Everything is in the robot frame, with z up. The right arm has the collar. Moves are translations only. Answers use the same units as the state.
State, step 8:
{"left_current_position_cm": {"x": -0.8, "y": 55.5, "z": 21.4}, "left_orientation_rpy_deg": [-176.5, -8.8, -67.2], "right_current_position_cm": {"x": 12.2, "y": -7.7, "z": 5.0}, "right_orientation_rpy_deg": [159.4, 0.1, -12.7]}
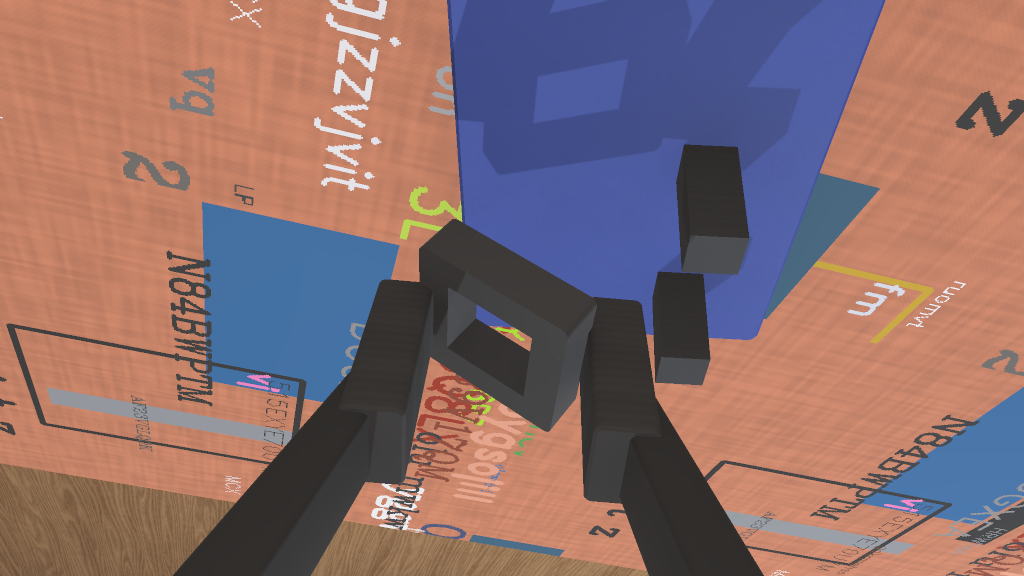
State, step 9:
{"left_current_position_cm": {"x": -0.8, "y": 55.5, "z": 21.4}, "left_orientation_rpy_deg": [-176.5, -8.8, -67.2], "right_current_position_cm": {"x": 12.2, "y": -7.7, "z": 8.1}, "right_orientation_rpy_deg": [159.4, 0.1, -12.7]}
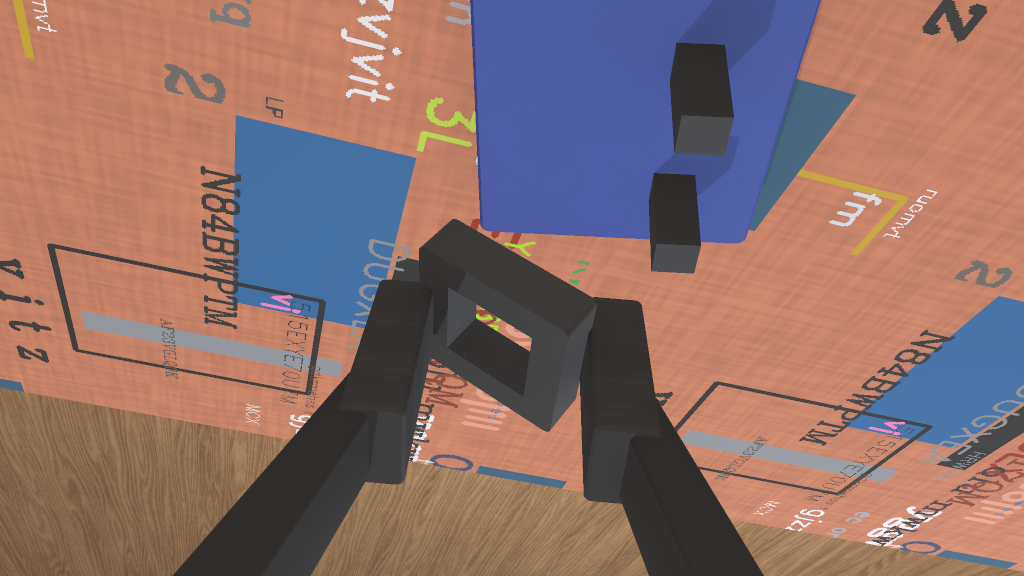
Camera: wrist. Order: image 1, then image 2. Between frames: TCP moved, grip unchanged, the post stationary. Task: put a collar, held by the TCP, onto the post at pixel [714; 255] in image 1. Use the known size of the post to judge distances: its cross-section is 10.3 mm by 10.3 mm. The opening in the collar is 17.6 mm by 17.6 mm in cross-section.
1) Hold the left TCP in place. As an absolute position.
{"x": -0.8, "y": 55.5, "z": 21.4}
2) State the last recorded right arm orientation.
[159.4, 0.1, -12.7]
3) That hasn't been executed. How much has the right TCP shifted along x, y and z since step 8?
{"x": 0.0, "y": 0.0, "z": 3.1}
